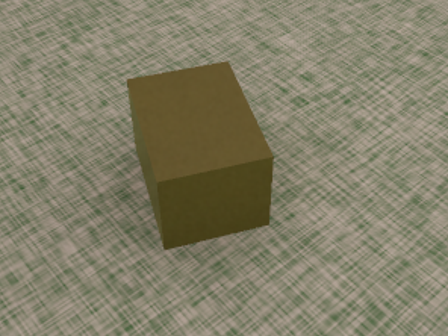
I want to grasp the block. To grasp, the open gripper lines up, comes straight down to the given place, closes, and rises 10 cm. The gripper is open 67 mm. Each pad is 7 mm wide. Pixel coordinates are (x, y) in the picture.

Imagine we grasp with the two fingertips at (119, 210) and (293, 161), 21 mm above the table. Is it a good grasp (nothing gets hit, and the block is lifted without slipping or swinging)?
Yes.
